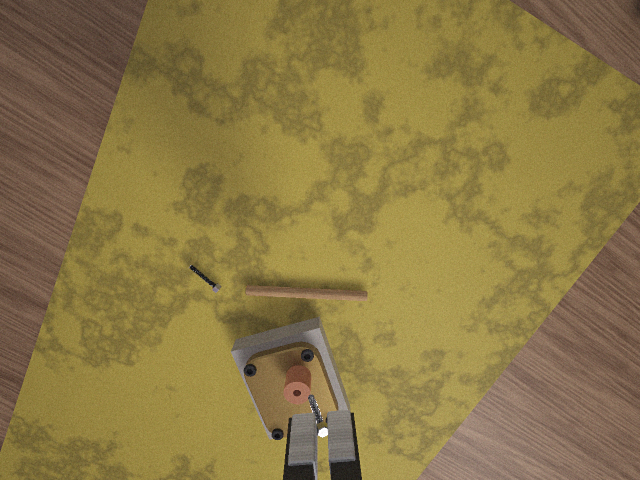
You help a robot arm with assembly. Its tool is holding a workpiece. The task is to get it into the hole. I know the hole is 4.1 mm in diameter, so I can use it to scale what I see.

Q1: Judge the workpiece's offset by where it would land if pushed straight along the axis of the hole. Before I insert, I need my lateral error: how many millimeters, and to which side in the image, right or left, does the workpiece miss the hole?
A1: 6.7 mm, right

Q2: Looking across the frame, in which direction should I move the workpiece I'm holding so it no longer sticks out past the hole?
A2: To the left.

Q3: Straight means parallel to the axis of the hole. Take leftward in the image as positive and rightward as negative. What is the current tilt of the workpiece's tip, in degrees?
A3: 16°

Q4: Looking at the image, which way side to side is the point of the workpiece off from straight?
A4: Left

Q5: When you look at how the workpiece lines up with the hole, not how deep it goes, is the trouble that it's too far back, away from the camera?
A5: No
